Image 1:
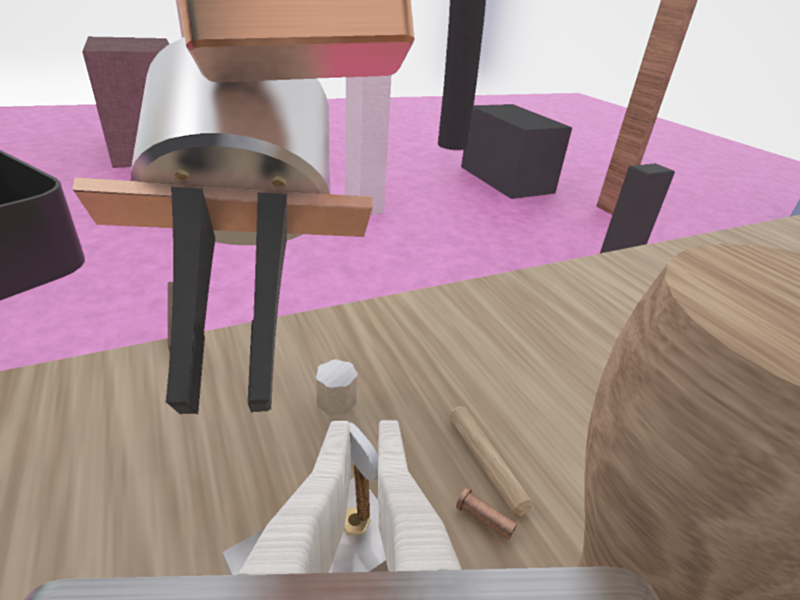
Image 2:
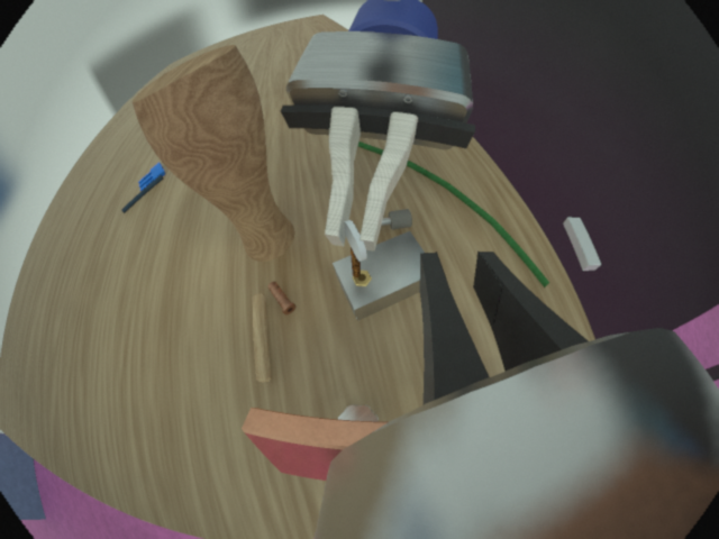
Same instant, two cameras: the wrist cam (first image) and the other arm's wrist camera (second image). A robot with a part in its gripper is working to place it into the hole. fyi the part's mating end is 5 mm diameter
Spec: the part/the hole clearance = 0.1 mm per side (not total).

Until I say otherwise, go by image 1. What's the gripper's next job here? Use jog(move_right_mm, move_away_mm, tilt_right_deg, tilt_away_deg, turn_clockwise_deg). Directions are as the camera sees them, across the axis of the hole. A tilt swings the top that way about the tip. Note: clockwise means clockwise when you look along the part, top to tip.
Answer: jog(-3.2, 0.1, 4, 0, 0)
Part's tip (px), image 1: (363, 515)
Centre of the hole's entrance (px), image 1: (354, 519)
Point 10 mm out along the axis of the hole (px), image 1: (355, 503)
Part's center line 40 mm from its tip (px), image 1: (359, 443)
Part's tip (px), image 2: (356, 274)
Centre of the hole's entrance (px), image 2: (361, 277)
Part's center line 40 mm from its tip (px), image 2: (354, 235)
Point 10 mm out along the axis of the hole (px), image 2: (360, 269)
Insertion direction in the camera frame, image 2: [0.07, 0.48, 0.88]
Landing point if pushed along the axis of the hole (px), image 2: (356, 276)
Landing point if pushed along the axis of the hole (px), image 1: (363, 519)
